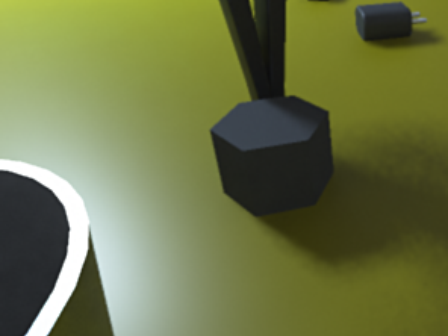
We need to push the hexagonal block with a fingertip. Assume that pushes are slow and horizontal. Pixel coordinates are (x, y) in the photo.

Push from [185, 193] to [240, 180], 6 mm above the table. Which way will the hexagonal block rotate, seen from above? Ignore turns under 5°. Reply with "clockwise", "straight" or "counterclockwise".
straight
